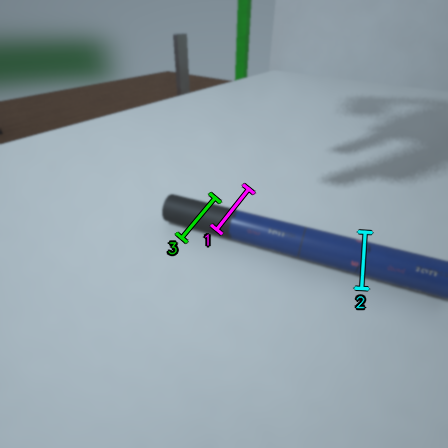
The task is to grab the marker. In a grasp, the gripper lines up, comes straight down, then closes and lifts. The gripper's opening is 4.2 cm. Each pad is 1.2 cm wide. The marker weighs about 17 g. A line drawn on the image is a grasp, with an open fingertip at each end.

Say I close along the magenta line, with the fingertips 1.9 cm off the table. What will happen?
The fingers miss it, and close on air.
